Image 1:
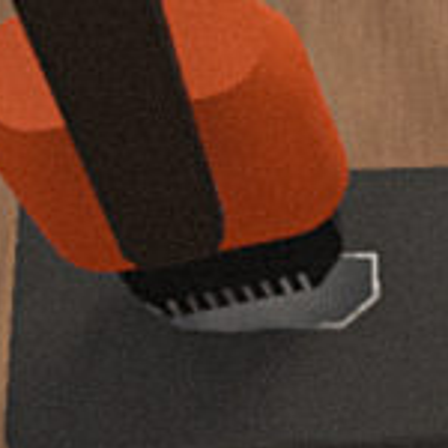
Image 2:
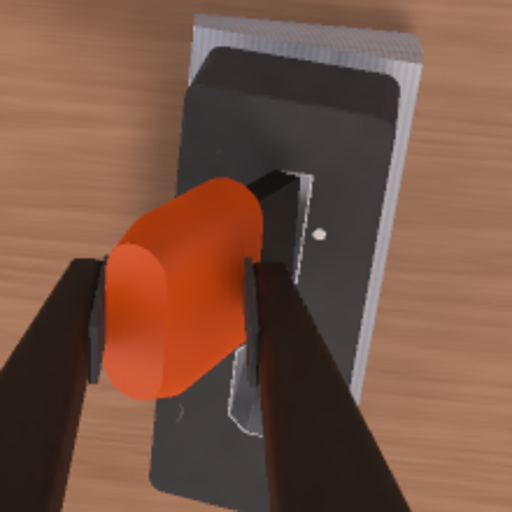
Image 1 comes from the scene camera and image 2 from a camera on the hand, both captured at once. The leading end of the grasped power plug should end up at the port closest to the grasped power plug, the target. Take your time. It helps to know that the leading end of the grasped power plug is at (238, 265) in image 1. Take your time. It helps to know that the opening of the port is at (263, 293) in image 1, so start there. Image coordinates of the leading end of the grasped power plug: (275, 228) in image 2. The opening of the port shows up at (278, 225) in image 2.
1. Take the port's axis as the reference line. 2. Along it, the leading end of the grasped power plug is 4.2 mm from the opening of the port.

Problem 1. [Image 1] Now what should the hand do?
Tilt the grasped power plug's back end 9° right and 19° away from the camera, pivoting on its tip. Turn it 6° clockwise, as seen from its back end. Shift the grasped power plug 2.0 mm right. Then push it straight in.
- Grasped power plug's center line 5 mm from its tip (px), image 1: (226, 243)
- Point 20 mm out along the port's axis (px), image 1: (241, 137)
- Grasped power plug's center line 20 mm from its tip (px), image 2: (213, 269)
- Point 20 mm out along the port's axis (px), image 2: (258, 293)
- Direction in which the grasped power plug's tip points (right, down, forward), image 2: [0.54, -0.15, 0.83]
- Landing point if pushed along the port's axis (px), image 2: (278, 215)
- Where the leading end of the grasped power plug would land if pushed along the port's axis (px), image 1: (242, 296)
